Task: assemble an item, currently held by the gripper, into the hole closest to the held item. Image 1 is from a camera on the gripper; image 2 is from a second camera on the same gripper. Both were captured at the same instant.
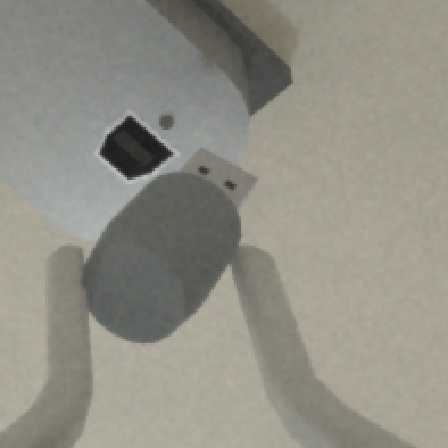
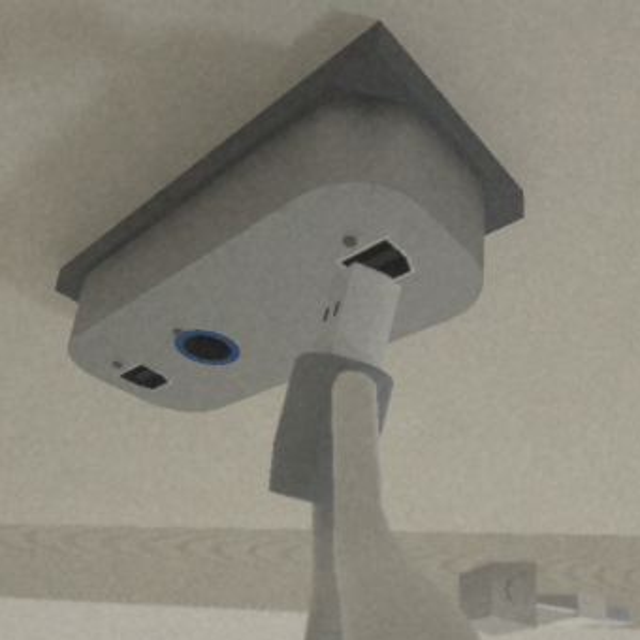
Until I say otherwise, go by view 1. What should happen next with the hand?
Swing the item's back end 17.3° right and 7.4° away from the camera, pivoting on its leading end. Twist it 23.1° clockwise, as seen from its back end. Move the item 12 mm left and 3 mm away from the camera. Then push it straight in.
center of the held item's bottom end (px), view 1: (218,184)
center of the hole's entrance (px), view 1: (132,150)
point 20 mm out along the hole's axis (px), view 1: (118,231)
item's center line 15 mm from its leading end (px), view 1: (179,233)
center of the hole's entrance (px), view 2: (379,264)
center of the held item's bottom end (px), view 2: (367,279)
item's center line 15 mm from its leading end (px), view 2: (339,390)
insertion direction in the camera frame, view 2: [0.10, -0.93, 0.36]
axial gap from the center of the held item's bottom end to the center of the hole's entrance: 12 mm
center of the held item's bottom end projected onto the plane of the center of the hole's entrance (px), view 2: (373,207)
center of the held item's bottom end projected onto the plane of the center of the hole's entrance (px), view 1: (218,140)
